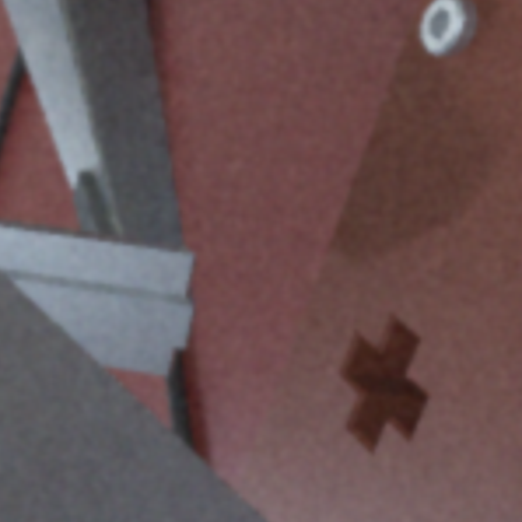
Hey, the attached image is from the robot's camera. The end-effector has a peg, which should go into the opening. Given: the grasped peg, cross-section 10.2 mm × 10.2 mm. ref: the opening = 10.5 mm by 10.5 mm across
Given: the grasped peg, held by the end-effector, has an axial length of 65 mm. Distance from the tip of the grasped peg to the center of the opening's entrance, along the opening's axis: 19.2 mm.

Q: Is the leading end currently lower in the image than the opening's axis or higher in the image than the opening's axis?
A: higher

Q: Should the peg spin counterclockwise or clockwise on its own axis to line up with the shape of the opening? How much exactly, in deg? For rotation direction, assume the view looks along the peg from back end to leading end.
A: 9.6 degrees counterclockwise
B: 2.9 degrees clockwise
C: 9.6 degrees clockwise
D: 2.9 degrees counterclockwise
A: C

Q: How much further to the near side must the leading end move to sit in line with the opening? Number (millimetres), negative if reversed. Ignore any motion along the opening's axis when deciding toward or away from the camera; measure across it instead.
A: -2.2

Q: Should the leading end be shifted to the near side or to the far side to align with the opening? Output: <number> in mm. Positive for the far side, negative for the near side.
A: 2.2

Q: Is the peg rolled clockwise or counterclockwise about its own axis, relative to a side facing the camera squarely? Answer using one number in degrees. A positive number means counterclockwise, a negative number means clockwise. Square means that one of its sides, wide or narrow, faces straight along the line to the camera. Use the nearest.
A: -13.4

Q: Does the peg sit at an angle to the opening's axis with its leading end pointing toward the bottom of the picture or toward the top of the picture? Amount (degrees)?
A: down, 3.5 degrees

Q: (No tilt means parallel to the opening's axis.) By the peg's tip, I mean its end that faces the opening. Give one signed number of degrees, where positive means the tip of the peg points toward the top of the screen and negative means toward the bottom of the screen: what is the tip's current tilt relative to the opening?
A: -3.5

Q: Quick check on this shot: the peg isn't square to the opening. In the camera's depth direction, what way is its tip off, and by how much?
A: Toward the camera, 14.9°

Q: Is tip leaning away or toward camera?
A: toward
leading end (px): [181, 311]
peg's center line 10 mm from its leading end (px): [54, 291]
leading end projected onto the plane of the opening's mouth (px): [403, 332]
